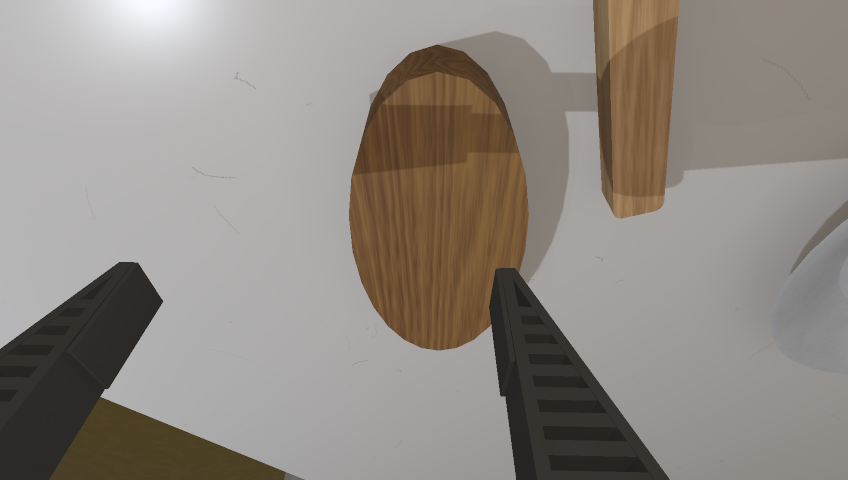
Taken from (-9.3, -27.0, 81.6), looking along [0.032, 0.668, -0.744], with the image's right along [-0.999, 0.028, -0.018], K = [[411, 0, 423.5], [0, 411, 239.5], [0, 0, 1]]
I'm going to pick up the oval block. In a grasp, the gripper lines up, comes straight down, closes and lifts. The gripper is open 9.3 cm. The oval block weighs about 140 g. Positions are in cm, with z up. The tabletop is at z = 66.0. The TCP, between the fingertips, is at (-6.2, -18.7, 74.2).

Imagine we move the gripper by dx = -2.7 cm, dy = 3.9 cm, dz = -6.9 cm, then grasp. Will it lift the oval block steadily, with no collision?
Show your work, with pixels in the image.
Open fingertips: (326, 227) and (528, 230)
Their height above the table: 1.2 cm
Way in: clear.
The fingers overlap it by 1.5 cm from their tips.
Width at the pads: 7.4 cm
Once gripped, the pads press on it head-on.
Weight: about 140 g
Center of mass: (438, 231), 0.0 cm horizontally from the middle of where it's gripped
The pads can hold that.
Answer: Yes.
